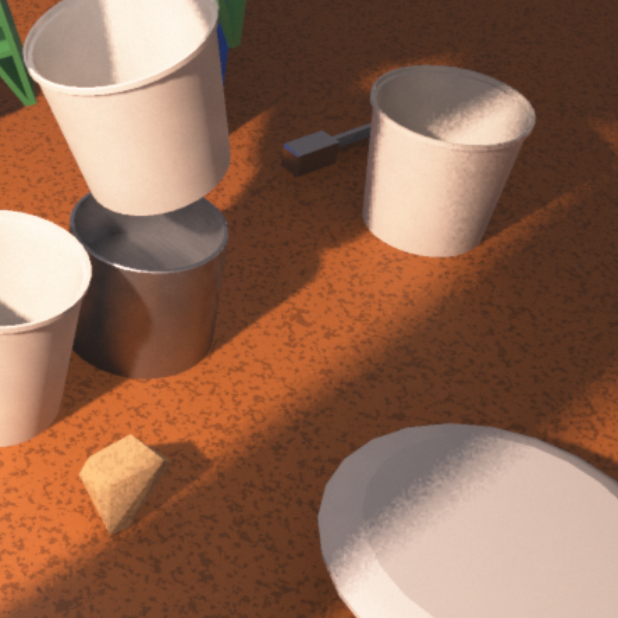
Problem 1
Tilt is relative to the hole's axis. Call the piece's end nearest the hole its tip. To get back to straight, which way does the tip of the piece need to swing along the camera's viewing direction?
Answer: Toward the camera
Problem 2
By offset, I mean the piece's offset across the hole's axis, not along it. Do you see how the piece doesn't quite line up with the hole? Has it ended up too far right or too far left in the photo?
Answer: It's ended up too far right.
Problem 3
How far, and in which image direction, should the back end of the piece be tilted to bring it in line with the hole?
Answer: 18° to the right
